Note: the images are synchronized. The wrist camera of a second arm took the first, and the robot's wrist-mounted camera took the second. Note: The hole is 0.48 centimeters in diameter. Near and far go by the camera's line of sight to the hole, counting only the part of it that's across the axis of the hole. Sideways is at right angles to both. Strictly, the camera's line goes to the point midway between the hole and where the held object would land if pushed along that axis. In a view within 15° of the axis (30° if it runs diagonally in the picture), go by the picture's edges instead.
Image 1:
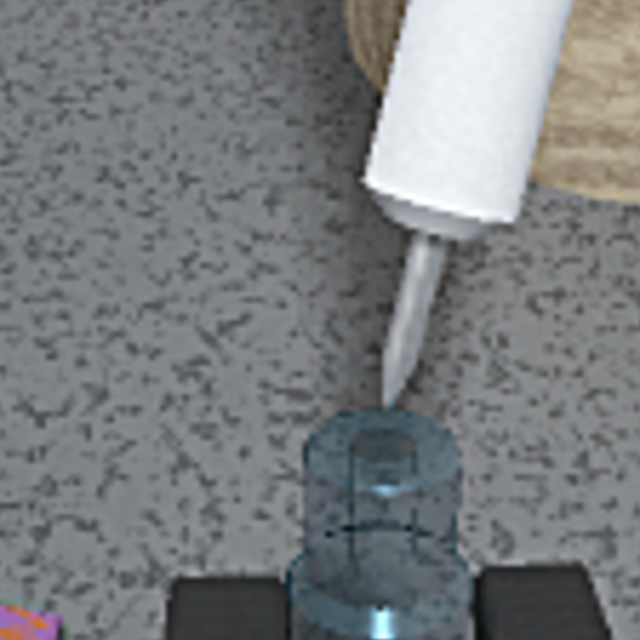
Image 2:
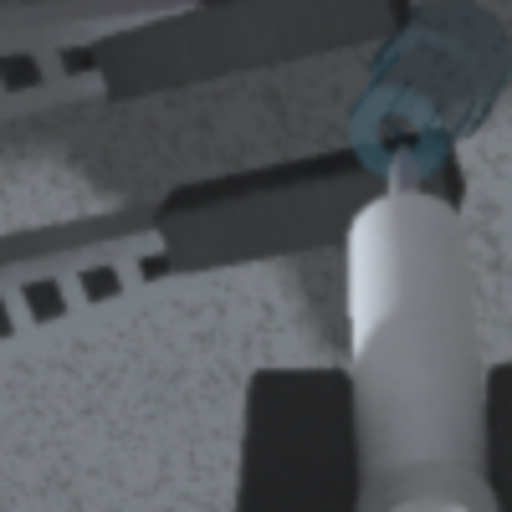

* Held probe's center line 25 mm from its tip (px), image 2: (412, 303)
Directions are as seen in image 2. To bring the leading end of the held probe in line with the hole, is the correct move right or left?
Left
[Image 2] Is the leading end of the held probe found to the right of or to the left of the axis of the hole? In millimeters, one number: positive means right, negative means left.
1.0
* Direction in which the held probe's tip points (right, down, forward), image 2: [-0.04, -0.58, 0.81]
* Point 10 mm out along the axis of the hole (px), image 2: (368, 177)
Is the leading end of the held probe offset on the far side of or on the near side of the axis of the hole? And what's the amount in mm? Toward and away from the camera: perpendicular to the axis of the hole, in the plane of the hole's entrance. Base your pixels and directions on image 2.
0.7 mm to the near side
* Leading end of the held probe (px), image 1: (387, 408)
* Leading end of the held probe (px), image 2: (402, 145)
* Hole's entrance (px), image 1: (383, 445)
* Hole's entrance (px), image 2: (397, 134)
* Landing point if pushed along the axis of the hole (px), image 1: (386, 436)
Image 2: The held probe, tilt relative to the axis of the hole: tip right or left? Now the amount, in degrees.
21° left
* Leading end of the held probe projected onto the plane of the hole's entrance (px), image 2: (409, 135)
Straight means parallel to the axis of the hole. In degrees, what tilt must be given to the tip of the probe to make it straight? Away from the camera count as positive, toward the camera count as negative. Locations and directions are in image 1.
+16°
